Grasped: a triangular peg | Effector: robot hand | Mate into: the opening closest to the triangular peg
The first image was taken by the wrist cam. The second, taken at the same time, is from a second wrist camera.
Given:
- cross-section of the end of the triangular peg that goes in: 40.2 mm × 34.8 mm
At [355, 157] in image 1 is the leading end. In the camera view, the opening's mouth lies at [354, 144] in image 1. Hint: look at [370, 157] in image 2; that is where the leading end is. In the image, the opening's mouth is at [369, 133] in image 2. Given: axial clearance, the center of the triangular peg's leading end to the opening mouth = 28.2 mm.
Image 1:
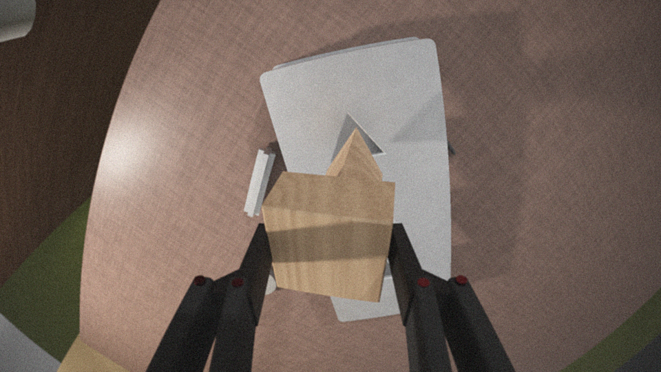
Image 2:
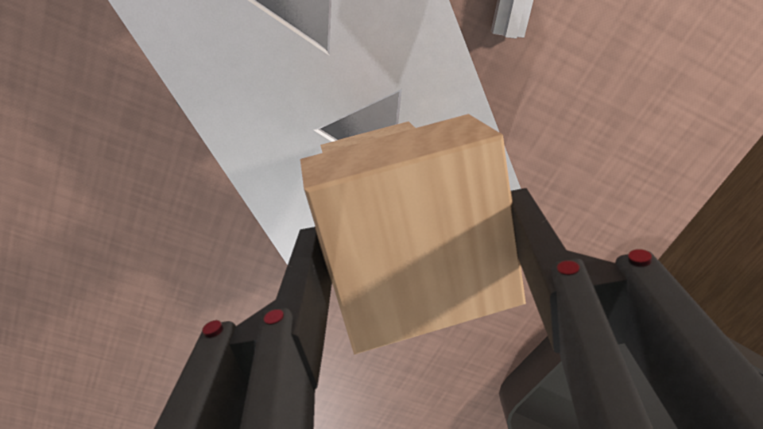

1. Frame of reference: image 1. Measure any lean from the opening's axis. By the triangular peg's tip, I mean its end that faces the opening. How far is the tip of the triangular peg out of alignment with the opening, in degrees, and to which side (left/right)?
10 degrees, right

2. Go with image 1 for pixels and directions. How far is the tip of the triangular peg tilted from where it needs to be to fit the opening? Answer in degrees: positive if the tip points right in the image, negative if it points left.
+10°

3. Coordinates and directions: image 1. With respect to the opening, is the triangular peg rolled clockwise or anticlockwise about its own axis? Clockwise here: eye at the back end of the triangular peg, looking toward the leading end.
Clockwise

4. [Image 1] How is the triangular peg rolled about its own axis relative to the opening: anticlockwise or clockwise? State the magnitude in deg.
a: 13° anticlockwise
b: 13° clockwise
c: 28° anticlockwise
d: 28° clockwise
b

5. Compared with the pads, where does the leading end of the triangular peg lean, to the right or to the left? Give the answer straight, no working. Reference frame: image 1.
Right

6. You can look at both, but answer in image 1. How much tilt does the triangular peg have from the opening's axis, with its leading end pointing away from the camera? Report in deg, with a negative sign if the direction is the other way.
-4

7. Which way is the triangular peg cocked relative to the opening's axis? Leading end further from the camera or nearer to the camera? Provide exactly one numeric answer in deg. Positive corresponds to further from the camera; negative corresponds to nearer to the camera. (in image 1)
-4
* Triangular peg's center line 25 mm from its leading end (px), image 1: [350, 176]
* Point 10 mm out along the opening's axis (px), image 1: [354, 148]
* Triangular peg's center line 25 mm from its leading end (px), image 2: [380, 174]
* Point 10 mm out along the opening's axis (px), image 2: [369, 141]
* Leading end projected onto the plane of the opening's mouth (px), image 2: [370, 135]
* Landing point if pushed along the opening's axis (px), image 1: [354, 143]

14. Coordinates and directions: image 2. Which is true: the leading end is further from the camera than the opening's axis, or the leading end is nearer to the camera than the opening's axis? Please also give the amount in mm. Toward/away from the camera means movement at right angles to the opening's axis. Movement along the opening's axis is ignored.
0.6 mm further
